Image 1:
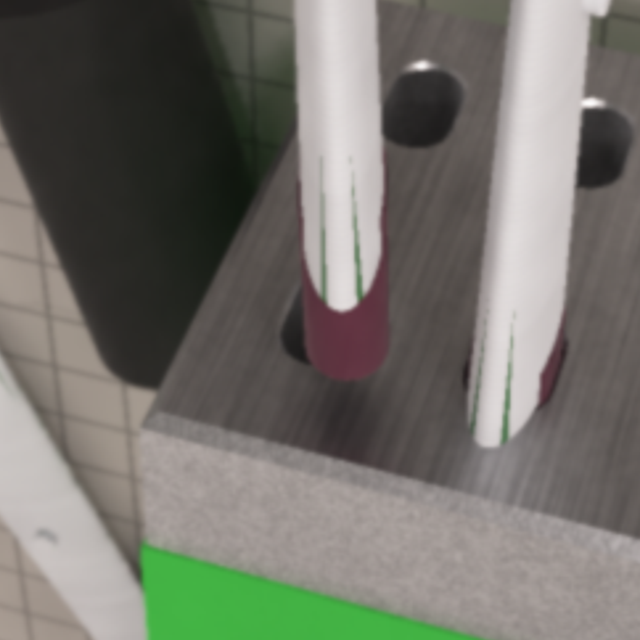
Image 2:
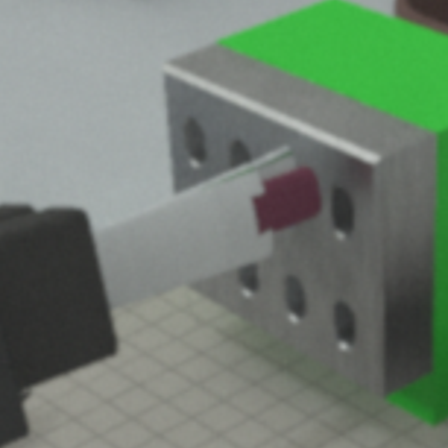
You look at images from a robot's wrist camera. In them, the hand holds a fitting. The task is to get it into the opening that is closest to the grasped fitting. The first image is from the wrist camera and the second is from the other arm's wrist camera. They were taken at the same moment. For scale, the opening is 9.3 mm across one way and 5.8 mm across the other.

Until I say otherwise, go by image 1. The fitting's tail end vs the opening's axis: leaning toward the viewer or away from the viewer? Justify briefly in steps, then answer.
Tip at x=348, y=328
20 mm back along its center line: x=340, y=121
If it were straight, that would be at x=354, y=108
The difference has a component of 13.3 px toward the viewer
At about 11.13 px/mm, that's 13.3 / 11.13 = 1.2 mm
Its tail end leans asin(1.2 / 20) = 3° that way, so its tip points away from the viewer
So: toward

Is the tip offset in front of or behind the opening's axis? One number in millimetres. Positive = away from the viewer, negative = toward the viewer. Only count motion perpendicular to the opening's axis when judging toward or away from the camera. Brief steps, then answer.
Image 1: tip at x=348, y=328, opening at x=329, y=313
Image 2: tip at x=310, y=191, opening at x=341, y=212
Let g be the gap along the axis, d the offset away from image 1's camera, and s the offset to the right in image 1
s ≈ 1.3 mm
In image 1 it looks -1.0 mm out along the axis: 0.67 g + 0.74 d = -1.0
In image 2 it looks -5.5 mm across the axis (down is positive): 0.95 d - 0.32 s = -5.5
Solving: g = 4.4 mm, d = -5.4 mm
So: -5.4

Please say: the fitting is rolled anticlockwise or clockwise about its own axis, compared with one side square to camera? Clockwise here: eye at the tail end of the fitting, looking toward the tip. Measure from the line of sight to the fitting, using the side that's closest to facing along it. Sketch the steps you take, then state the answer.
Across its tip, its midline runs from x=308, y=328 to x=387, y=327
Square to the camera, that would run from x=308, y=329 to x=387, y=326
So it's rolled about 2° clockwise
So: clockwise

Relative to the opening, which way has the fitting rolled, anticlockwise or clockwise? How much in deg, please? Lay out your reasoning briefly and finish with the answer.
Across its tip, its midline runs from x=308, y=328 to x=387, y=327
Matched to the opening, that would run from x=310, y=319 to x=385, y=336
So it's rolled about 17° anticlockwise
So: anticlockwise, 17 deg

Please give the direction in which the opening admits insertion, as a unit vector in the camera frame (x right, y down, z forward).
[-0.02, 0.76, 0.65]

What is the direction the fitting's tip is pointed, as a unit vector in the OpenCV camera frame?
[0.02, 0.72, 0.69]

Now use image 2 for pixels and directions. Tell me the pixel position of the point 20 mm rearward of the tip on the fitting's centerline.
x=221, y=225

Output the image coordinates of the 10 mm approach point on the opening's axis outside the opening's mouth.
x=298, y=232

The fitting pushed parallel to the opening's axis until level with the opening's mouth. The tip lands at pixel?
x=329, y=182

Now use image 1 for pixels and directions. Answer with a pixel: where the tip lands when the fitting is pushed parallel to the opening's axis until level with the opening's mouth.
x=346, y=372
